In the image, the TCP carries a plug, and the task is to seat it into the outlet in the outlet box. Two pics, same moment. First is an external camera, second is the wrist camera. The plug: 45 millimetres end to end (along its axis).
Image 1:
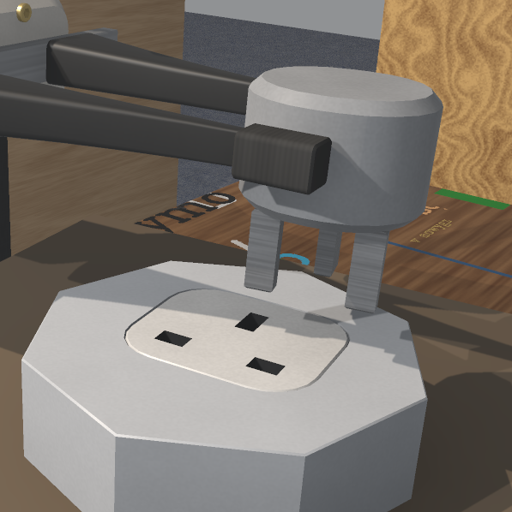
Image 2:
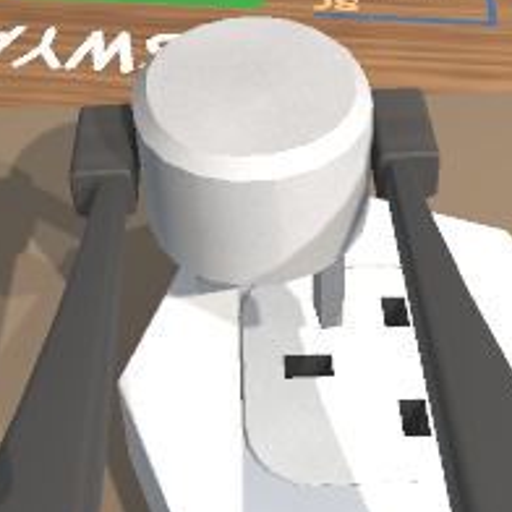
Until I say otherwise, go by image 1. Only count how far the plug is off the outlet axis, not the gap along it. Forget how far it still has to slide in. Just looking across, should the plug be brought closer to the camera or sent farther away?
closer
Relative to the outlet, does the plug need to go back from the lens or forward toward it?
Forward toward the lens, 9.9 mm.
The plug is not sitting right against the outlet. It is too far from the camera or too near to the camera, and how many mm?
Too far from the camera, by 9.9 mm.
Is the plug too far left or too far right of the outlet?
right
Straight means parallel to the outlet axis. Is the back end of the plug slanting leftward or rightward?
It slants rightward.
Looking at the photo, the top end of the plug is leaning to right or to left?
right
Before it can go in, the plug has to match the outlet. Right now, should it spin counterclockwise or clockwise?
clockwise
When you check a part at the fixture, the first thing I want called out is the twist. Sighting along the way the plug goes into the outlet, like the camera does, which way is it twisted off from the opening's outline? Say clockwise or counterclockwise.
counterclockwise
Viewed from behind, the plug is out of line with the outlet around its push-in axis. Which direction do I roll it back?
Clockwise
